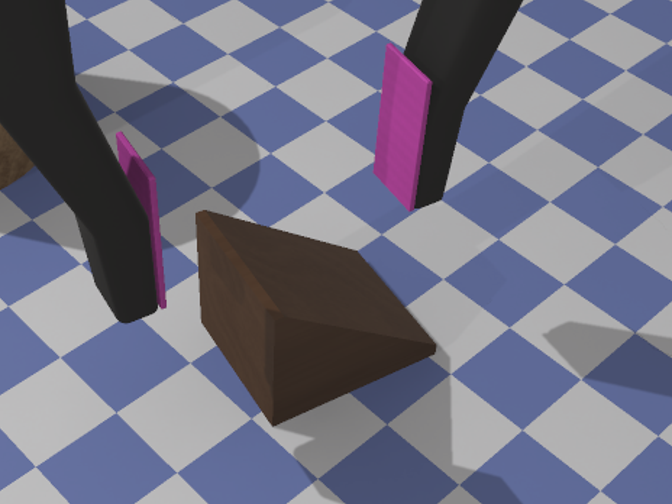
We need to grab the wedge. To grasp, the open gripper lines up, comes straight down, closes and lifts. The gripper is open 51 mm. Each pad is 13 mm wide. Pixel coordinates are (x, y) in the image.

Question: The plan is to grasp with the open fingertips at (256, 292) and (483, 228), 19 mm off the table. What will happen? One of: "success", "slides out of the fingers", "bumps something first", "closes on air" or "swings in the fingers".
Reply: bumps something first
